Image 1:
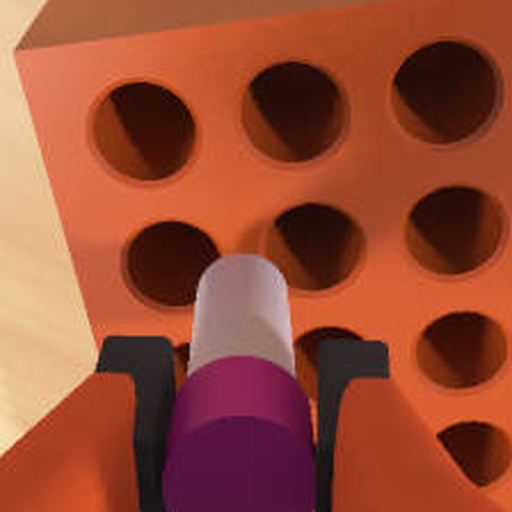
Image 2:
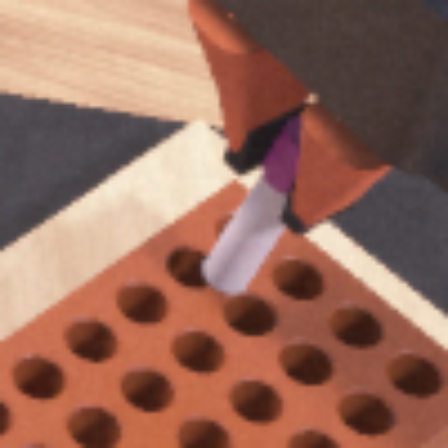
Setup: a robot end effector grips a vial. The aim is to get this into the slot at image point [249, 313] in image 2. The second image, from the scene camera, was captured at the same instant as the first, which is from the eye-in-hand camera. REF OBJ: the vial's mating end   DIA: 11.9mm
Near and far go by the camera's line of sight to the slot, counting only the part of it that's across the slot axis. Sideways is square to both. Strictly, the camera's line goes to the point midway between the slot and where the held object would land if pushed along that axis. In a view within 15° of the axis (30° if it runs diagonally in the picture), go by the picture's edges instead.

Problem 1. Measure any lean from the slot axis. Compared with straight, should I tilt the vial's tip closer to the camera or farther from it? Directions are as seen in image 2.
Farther from the camera.

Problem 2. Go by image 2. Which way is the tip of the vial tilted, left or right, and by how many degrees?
Left, 8 degrees

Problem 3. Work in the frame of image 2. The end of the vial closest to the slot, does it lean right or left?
It leans left.

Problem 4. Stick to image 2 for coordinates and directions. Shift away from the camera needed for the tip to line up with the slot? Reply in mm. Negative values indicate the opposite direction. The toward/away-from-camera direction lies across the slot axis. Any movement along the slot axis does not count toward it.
-2.5

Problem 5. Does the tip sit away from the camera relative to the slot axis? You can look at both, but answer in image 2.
yes

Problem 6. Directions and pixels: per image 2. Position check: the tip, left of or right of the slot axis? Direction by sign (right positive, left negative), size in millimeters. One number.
-9.3

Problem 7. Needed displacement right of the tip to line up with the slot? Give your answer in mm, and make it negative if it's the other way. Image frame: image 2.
9.3
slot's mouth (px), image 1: [312, 251]
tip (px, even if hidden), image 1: [242, 294]
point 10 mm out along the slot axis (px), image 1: [312, 287]
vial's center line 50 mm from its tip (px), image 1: [241, 471]
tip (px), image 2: [223, 277]
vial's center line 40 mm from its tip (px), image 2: [290, 173]
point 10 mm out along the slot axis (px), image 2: [259, 290]
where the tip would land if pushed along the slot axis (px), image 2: [217, 293]
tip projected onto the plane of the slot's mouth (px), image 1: [245, 269]

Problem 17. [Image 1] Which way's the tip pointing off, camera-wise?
Away from the camera.

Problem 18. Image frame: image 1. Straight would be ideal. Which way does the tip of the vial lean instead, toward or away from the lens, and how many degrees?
Away from the lens, 10°

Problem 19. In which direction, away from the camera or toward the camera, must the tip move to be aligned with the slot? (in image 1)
toward

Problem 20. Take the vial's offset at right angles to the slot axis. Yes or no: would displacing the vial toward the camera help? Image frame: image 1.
Yes
